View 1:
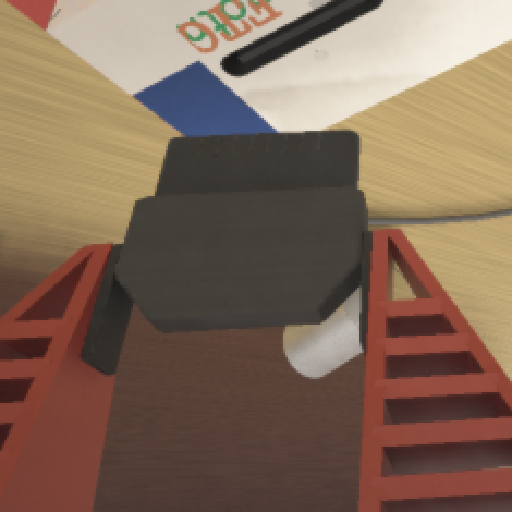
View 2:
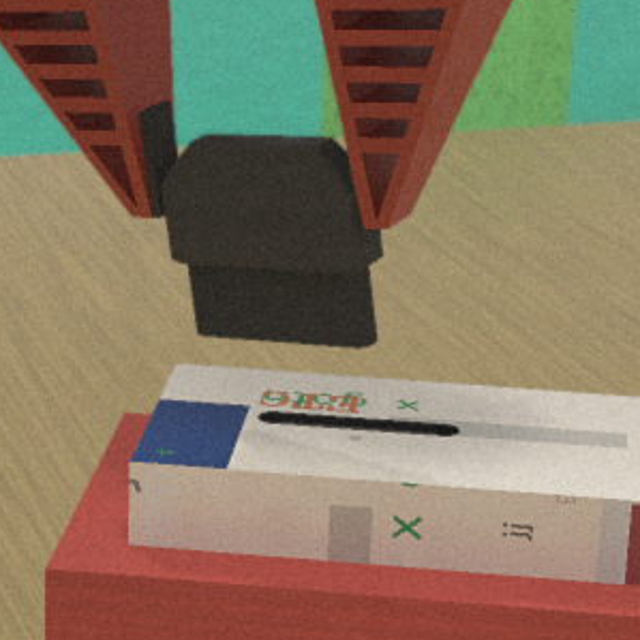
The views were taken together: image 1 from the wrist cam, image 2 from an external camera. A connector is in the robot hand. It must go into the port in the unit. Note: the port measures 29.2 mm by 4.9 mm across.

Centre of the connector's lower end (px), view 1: (265,141)
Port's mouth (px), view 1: (300,32)
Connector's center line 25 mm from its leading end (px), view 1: (242,293)
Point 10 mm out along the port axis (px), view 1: (303,74)
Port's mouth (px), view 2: (358,423)
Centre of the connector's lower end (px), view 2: (286,337)
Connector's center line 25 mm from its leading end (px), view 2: (263,166)
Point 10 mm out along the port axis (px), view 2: (361,358)
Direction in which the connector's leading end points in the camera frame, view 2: [0.12, 0.94, 0.33]
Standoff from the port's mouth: 14.1 mm
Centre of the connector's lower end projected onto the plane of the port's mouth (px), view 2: (282,430)
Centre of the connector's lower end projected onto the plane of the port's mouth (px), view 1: (265,79)

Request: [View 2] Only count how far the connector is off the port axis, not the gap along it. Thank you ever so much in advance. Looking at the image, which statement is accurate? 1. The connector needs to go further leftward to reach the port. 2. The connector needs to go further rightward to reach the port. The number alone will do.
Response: 2

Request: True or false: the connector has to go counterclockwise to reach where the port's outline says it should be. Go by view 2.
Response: True.

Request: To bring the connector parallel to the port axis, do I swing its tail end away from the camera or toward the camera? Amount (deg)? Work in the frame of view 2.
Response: 0°

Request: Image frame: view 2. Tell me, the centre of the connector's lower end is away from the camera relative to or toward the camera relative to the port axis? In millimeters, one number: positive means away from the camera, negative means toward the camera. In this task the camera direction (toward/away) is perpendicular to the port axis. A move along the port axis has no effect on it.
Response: -3.9

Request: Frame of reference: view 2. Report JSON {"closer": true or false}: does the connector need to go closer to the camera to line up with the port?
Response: {"closer": false}
